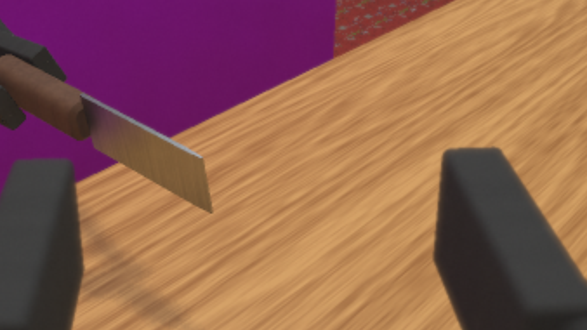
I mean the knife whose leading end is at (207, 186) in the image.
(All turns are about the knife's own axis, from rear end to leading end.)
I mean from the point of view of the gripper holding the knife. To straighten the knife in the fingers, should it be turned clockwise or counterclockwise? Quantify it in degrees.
Clockwise, 15.6°

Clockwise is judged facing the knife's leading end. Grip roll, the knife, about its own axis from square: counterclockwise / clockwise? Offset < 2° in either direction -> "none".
Clockwise
